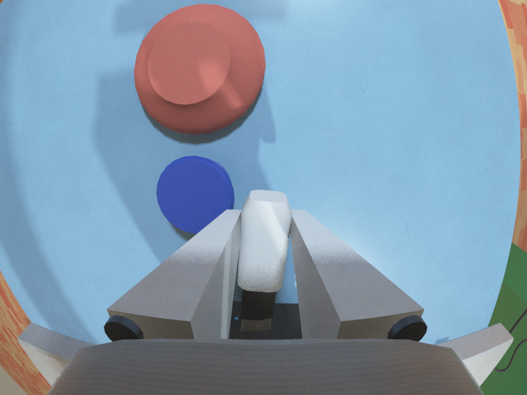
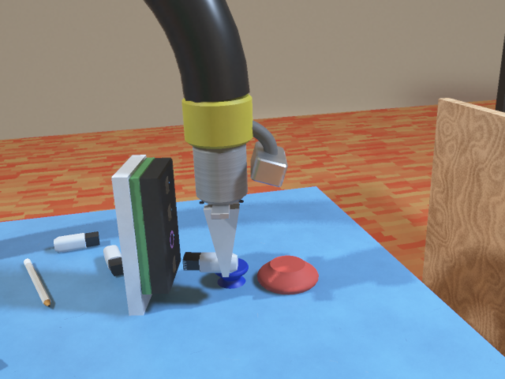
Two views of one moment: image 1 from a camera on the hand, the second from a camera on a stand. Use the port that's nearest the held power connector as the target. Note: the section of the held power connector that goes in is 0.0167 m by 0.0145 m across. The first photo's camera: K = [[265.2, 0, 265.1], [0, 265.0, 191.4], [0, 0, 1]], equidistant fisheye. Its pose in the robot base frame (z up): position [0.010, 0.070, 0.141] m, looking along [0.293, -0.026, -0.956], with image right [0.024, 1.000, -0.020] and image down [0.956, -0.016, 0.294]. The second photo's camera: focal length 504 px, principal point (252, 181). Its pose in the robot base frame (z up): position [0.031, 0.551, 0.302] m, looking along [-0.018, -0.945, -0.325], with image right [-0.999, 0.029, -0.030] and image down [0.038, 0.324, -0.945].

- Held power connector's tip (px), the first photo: (256, 308)
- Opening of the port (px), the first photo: (256, 320)
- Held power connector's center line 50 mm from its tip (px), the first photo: (266, 213)
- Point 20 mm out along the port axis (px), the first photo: (257, 290)
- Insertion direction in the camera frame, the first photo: [-0.04, 0.95, 0.29]
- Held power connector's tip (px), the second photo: (184, 262)
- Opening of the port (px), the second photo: (174, 264)
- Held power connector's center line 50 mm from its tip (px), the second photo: (230, 262)
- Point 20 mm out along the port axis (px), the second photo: (192, 264)
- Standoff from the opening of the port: 11.3 mm
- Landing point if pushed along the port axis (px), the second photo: (174, 262)
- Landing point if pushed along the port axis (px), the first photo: (256, 324)
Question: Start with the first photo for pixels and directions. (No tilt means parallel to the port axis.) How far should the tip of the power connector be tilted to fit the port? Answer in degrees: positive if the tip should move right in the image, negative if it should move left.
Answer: +3°
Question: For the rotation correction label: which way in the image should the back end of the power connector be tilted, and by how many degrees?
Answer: Left, 3°
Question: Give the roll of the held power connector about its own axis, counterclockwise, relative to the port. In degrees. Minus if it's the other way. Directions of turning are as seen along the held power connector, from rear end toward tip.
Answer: 1
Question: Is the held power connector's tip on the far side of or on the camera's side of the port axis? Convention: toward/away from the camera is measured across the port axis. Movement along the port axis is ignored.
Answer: Camera's side
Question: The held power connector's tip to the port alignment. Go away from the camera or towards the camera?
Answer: Away
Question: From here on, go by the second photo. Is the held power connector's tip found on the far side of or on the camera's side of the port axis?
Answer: Camera's side
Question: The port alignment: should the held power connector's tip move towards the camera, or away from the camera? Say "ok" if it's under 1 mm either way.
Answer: Away
